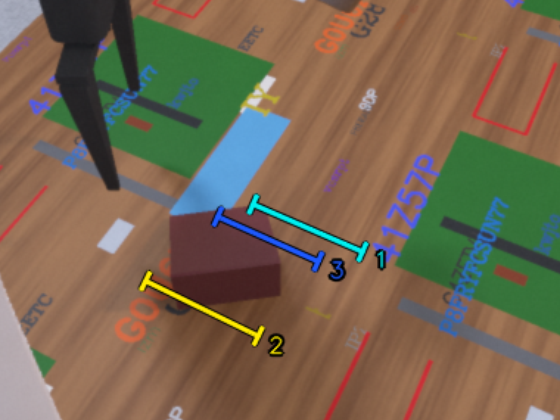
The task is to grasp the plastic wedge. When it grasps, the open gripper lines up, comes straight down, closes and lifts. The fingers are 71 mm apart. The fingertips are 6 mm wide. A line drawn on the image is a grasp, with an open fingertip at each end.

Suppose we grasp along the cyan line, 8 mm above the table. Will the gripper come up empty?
Yes.
